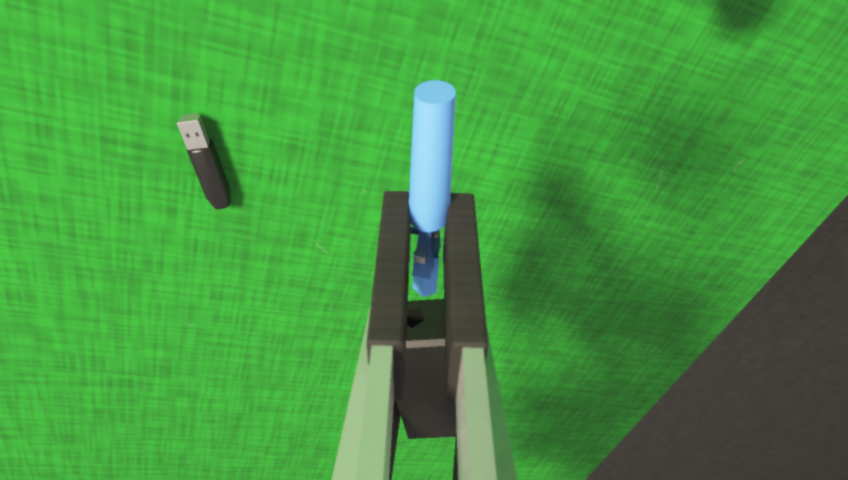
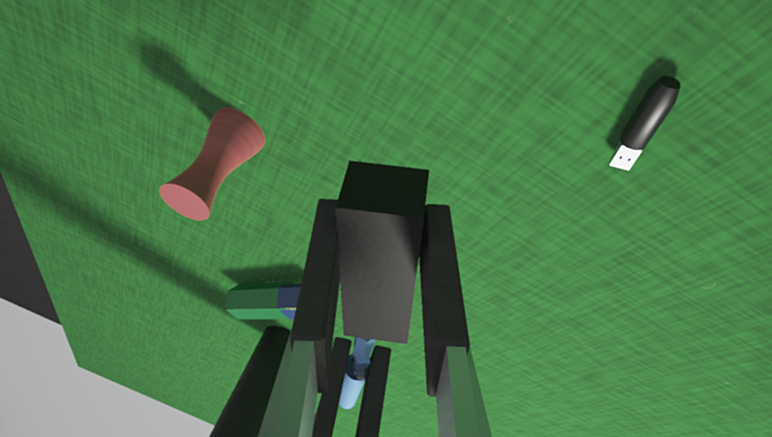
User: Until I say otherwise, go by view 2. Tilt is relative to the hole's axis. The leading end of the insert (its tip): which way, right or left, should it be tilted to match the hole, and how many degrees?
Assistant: Left, 8.3°

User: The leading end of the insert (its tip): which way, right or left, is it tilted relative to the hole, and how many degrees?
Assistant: Right, 8.3°

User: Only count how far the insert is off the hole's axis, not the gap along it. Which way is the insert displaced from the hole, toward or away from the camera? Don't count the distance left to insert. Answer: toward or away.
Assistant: away

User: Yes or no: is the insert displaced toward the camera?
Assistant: No

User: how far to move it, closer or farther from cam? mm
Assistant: closer, 0.8 mm

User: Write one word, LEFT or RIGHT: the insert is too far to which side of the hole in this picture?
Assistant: LEFT

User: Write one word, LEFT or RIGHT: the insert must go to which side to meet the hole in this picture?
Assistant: RIGHT

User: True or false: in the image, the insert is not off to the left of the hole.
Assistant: False
